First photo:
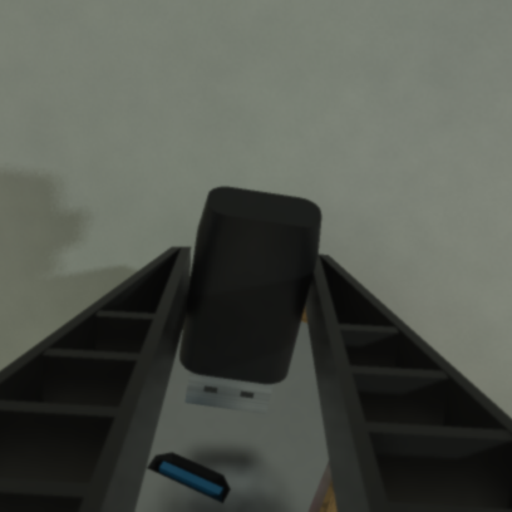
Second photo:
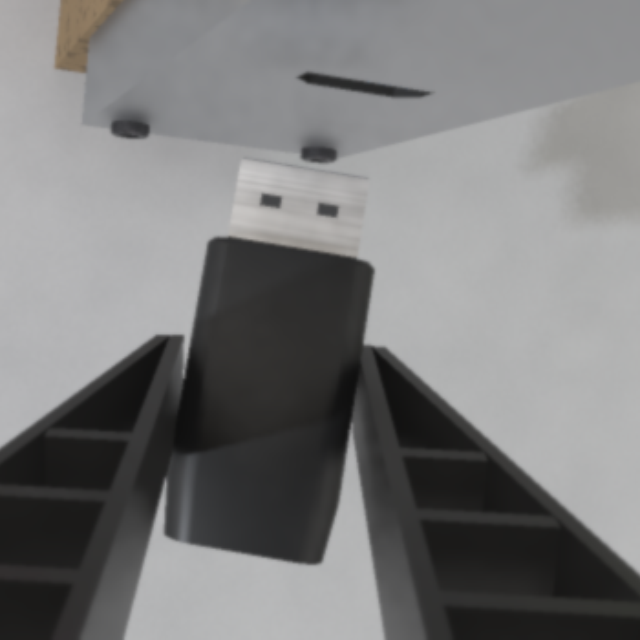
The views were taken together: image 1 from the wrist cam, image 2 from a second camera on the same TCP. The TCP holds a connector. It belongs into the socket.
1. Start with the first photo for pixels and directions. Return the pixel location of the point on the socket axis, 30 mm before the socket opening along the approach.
(195, 334)
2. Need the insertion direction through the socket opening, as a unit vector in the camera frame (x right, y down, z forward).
[-0.05, 0.89, 0.45]
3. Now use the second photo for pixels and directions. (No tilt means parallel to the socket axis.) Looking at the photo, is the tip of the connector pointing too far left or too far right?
It's pointing too far right.
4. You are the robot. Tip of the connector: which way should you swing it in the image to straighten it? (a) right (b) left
b
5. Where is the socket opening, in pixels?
(361, 86)
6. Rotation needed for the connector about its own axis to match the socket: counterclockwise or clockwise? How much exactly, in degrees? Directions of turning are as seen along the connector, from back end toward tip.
22.3 deg clockwise
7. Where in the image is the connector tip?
(305, 170)
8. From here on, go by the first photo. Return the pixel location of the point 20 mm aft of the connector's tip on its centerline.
(243, 312)
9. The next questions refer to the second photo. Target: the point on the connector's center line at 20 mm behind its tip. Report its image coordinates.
(275, 351)
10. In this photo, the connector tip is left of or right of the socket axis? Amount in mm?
5.4 mm left
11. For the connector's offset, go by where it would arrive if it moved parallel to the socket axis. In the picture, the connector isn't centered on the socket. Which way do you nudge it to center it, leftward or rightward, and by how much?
Rightward, 5.4 mm
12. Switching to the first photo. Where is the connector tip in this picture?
(226, 399)
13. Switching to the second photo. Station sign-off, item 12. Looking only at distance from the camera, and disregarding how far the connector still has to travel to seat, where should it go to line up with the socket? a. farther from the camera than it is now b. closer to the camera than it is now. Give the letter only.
b
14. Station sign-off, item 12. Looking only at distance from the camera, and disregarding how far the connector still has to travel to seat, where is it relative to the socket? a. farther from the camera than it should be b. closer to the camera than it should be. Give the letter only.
a
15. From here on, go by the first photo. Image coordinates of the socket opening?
(190, 474)
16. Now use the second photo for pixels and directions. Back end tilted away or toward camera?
toward
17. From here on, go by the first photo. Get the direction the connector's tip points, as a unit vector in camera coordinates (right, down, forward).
[-0.15, 0.87, 0.48]
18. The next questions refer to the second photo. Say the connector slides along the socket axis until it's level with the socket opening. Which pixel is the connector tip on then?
(309, 102)
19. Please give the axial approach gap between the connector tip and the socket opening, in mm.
7.6
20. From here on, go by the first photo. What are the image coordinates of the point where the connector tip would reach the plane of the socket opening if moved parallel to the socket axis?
(224, 430)
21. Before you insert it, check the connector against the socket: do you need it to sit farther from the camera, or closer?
Closer
